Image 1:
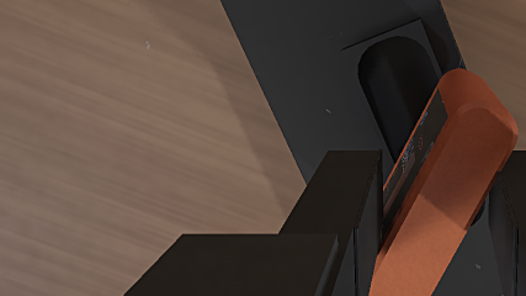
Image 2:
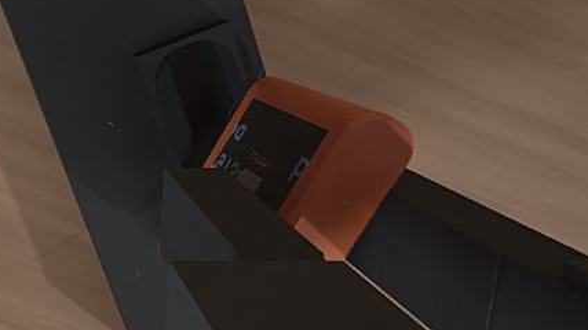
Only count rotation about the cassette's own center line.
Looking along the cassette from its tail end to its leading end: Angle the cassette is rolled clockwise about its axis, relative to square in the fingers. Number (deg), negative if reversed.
+28
